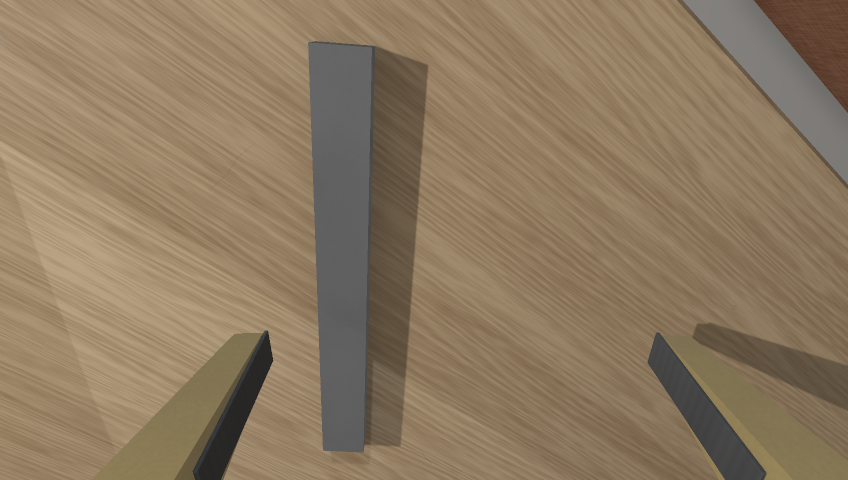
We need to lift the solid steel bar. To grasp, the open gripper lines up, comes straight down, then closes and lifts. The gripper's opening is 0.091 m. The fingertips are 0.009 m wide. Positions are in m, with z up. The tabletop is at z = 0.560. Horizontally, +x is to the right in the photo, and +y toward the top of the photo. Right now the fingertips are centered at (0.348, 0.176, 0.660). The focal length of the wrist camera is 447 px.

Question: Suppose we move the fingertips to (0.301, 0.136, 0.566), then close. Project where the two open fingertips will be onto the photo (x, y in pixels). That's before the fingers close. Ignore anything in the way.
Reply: (245, 282) and (440, 283)

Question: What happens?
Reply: It's held firmly, and lifts cleanly.
